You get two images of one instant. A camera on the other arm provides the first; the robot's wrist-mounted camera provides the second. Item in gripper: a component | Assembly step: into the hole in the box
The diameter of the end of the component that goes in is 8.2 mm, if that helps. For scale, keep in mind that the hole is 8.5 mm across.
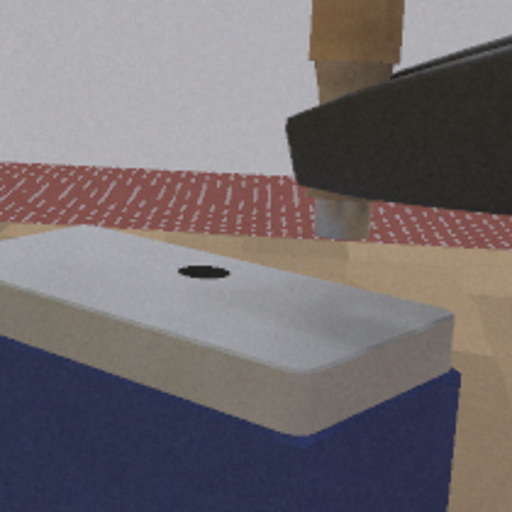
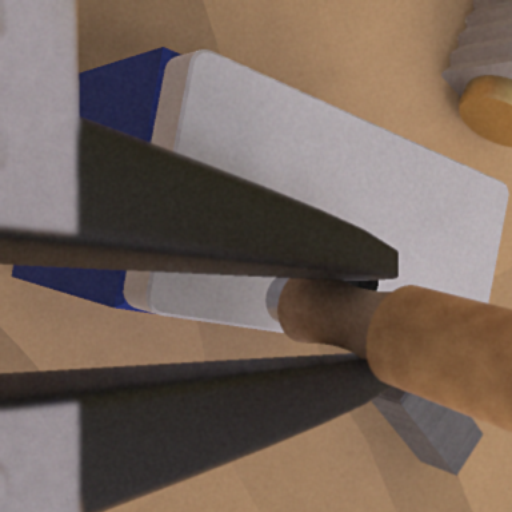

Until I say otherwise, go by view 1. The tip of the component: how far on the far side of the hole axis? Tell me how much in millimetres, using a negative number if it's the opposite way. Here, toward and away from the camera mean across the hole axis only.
-8.1

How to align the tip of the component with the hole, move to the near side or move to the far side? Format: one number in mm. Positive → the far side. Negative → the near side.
8.1

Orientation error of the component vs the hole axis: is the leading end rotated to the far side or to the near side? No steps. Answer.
near side

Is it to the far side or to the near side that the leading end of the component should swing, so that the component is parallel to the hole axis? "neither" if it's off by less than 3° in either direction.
far side

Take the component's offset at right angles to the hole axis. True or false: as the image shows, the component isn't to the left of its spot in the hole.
True

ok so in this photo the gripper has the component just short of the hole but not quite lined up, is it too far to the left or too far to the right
too far to the right
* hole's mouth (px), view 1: x=204, y=272
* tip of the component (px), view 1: x=341, y=236
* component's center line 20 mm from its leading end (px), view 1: x=351, y=101
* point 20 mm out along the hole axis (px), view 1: x=210, y=148
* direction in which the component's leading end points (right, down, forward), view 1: [-0.05, 0.99, 0.14]
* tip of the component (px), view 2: x=287, y=297
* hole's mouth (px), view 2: x=361, y=281
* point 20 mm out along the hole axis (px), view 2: x=439, y=293
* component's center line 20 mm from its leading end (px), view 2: x=374, y=325
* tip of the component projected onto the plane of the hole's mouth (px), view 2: x=255, y=291
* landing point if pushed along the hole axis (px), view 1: x=336, y=294

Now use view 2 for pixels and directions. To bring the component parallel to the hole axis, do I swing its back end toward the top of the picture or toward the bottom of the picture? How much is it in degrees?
4.3° up

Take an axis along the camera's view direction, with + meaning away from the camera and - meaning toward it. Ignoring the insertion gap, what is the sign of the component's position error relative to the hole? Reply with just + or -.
-
